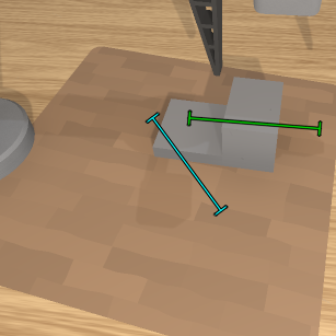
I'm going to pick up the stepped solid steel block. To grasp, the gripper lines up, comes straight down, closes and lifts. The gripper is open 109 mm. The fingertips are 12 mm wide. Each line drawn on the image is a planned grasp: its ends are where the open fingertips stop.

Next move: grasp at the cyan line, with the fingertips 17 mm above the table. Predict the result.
The fingers miss it, and close on air.
